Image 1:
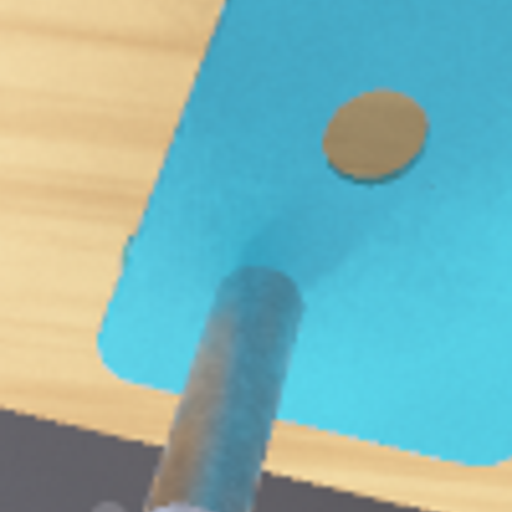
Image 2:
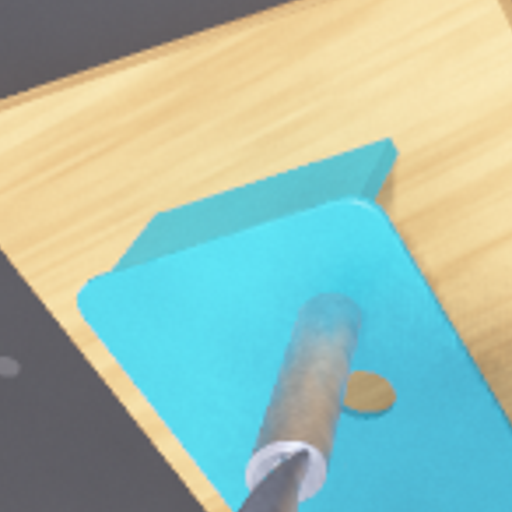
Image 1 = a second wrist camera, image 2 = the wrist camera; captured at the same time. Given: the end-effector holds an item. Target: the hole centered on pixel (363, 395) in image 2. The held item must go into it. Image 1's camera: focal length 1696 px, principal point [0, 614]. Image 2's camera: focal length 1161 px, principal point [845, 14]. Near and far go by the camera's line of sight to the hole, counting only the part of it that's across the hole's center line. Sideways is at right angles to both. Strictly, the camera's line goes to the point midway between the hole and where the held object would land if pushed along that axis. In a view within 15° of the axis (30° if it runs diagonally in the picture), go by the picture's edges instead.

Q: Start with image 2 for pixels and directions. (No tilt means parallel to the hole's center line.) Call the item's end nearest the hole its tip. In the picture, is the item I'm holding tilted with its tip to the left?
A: Yes
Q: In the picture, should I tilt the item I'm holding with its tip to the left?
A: No
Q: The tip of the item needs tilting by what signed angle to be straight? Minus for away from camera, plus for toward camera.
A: +13°
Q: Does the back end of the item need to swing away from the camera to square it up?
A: Yes
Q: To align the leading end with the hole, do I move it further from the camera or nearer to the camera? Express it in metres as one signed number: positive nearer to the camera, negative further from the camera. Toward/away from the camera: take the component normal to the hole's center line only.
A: -0.0152
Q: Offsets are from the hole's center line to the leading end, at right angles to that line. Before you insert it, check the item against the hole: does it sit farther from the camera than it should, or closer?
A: Closer
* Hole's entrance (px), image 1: [376, 138]
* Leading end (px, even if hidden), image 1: [259, 299]
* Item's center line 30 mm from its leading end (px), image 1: [200, 502]
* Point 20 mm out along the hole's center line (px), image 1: [407, 261]
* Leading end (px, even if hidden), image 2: [330, 316]
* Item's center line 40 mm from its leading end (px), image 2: [279, 499]
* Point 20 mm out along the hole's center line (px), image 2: [320, 500]
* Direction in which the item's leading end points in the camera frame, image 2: [-0.27, -0.27, 0.93]
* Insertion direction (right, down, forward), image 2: [-0.08, -0.42, 0.90]
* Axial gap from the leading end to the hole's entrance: 0.0032 m
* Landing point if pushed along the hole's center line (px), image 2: [337, 301]
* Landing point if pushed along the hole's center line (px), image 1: [257, 280]
